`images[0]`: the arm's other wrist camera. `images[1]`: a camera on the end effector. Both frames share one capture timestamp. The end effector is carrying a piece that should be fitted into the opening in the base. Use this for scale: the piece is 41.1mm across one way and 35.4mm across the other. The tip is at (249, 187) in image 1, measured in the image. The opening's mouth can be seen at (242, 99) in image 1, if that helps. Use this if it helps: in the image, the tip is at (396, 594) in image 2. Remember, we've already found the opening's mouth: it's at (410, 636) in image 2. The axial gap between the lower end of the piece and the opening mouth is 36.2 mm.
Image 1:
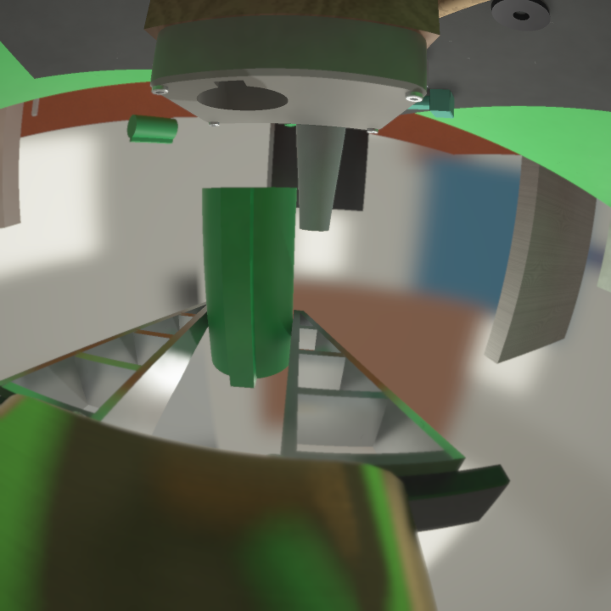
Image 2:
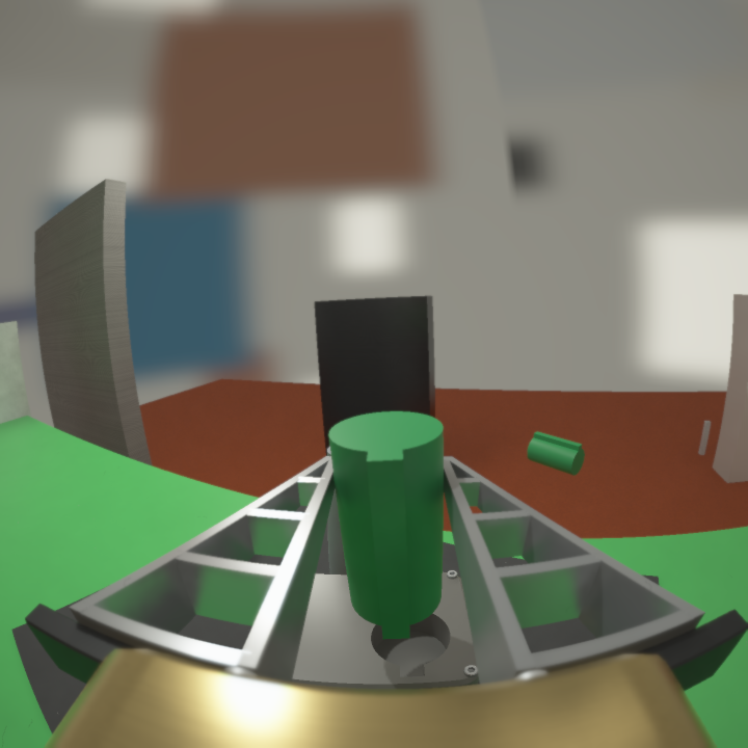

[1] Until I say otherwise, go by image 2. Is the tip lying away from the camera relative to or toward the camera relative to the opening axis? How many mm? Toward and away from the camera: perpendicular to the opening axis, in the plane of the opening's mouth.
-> toward, 6 mm

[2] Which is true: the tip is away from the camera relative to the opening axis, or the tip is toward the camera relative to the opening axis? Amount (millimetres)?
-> toward, 6 mm

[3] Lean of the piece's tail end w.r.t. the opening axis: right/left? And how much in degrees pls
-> left, 1°
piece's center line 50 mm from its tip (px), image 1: (250, 311)
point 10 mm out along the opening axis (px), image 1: (240, 123)
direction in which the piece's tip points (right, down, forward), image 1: [0.04, -0.94, -0.33]
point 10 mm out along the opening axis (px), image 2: (410, 623)
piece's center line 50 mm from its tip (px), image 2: (389, 488)
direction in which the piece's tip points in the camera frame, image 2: [0.07, 0.98, 0.16]
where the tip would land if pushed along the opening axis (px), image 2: (397, 646)
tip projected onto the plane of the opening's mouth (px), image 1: (255, 95)

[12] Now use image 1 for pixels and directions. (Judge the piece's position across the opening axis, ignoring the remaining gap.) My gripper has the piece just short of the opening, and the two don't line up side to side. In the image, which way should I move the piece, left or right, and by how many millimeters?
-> Left, 5 mm

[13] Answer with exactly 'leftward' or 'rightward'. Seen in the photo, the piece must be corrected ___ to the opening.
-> leftward
